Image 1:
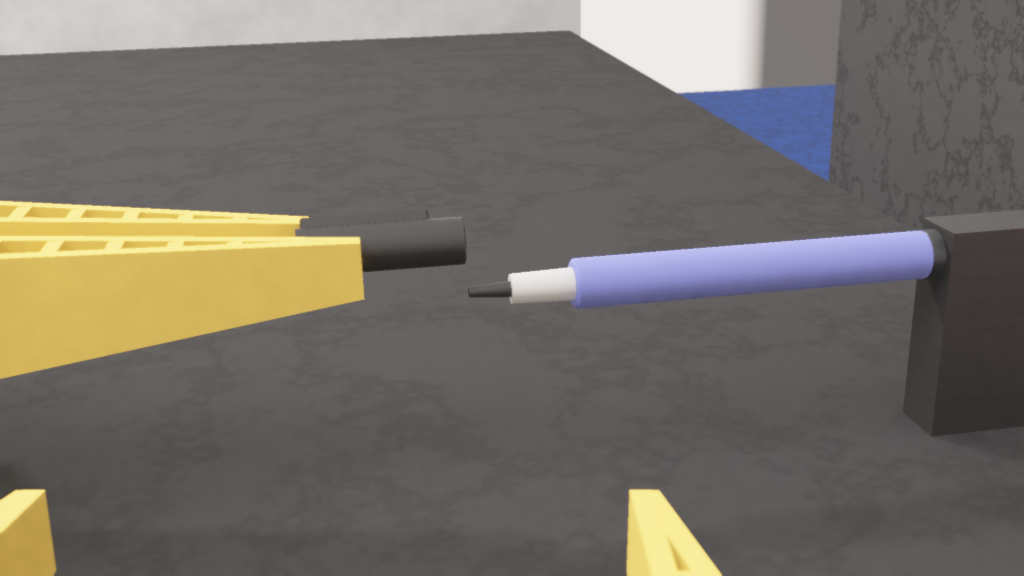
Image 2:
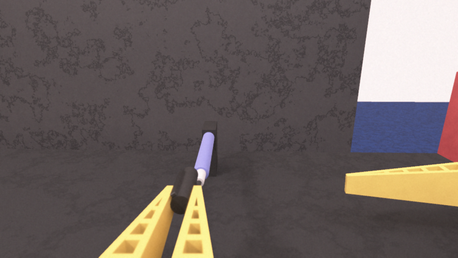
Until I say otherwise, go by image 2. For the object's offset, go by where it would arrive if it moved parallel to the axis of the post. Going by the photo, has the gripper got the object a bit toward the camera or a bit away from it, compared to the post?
A bit toward the camera, 10 mm.
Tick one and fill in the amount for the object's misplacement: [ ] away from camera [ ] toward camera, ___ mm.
Toward camera, 10 mm
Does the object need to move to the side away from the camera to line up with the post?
Yes
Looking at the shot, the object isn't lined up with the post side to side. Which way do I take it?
Right
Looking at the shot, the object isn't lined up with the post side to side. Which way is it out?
Left
